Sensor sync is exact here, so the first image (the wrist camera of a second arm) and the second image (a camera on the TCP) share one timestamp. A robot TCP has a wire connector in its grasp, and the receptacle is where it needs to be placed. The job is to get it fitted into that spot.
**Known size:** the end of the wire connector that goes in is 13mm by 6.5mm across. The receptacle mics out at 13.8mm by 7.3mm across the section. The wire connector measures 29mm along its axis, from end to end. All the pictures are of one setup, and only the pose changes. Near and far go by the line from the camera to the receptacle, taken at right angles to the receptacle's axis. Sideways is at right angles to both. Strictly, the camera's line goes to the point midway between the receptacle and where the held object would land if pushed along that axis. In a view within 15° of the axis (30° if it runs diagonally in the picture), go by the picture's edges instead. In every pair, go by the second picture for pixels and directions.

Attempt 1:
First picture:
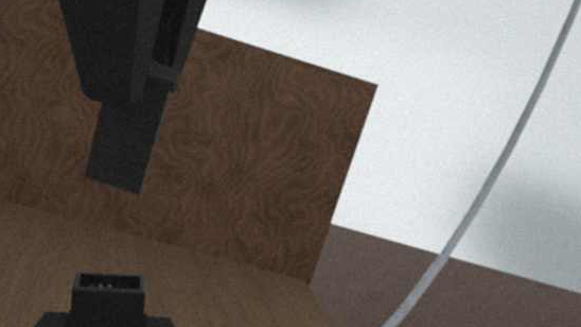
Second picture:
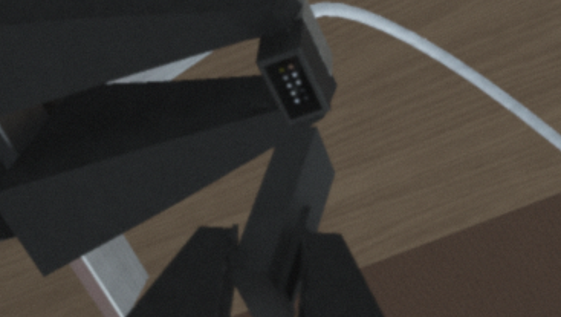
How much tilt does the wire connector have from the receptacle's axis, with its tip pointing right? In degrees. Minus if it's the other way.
12.5
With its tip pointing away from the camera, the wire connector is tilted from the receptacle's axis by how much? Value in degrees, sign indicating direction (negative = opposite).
-18.2
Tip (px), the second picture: (310, 148)

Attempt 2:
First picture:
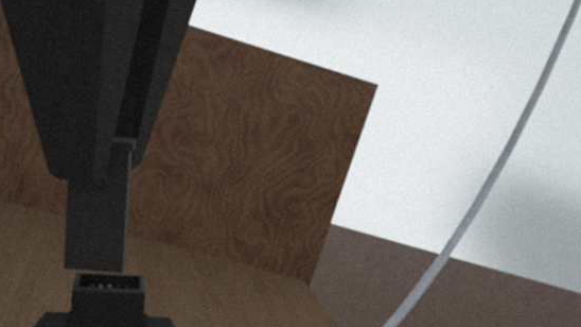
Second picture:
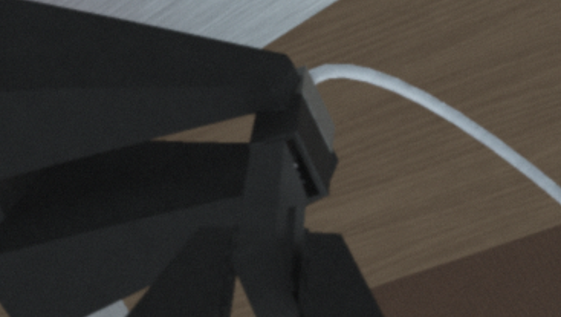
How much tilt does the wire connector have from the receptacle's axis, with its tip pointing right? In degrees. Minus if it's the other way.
-1.9
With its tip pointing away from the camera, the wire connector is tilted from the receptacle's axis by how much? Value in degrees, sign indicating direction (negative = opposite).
1.1
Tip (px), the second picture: (278, 170)

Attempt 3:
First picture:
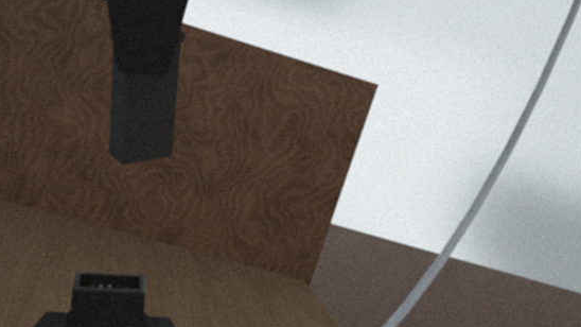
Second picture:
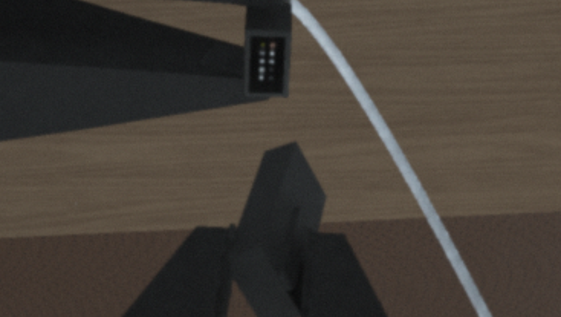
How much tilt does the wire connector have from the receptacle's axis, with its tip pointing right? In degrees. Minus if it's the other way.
11.4
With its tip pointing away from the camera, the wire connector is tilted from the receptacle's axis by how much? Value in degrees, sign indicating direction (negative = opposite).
0.8
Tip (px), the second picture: (296, 172)

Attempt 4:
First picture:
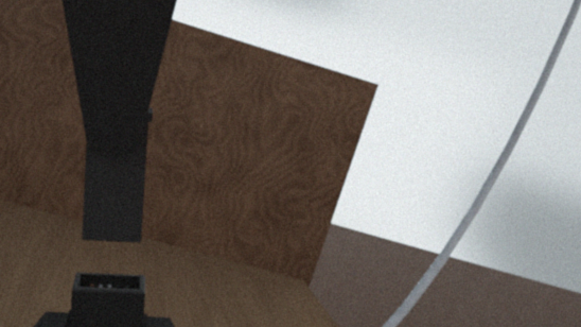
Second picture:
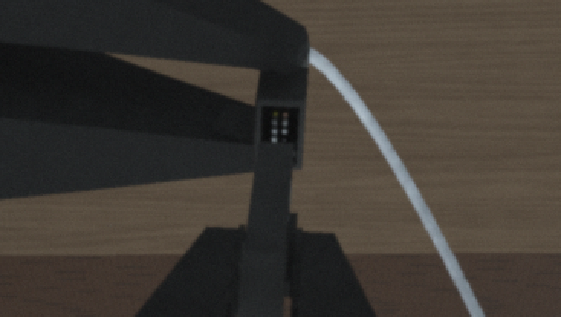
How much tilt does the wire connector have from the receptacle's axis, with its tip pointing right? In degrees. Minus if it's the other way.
0.0
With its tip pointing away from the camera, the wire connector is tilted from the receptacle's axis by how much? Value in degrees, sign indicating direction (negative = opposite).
0.0
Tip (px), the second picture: (275, 170)

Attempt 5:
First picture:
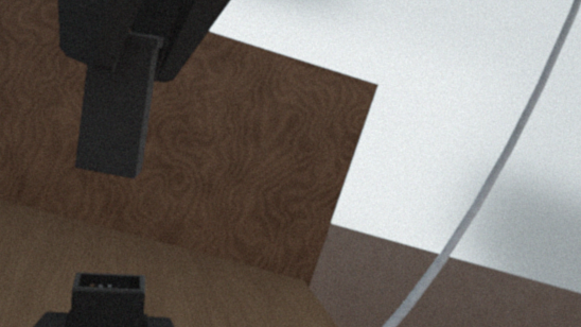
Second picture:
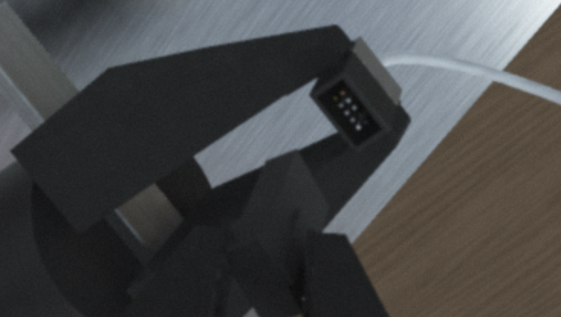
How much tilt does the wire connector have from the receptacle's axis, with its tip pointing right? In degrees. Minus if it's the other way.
-2.7
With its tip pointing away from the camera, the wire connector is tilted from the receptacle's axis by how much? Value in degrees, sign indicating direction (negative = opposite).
-3.7
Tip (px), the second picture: (298, 182)
